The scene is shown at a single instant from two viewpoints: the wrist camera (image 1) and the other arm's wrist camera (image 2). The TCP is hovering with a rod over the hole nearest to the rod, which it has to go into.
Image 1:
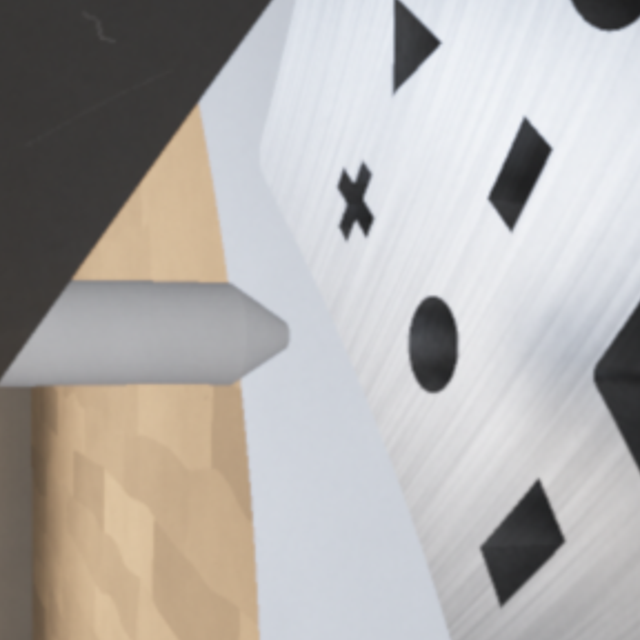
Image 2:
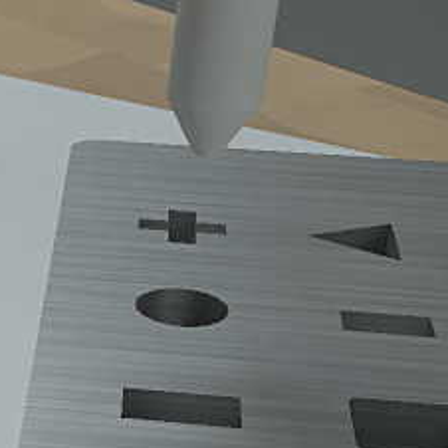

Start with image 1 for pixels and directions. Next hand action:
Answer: It's lined up and straight, so push it straight in.
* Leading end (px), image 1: (284, 335)
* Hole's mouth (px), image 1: (432, 344)
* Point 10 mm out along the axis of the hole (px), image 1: (365, 340)
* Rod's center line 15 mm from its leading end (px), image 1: (163, 332)
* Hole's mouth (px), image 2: (181, 307)
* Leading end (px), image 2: (206, 153)
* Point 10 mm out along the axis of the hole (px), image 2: (191, 236)
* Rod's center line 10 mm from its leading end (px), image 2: (217, 74)
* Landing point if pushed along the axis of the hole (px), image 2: (183, 307)
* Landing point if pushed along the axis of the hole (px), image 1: (433, 342)
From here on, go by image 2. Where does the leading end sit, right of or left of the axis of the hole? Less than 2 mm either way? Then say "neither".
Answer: neither
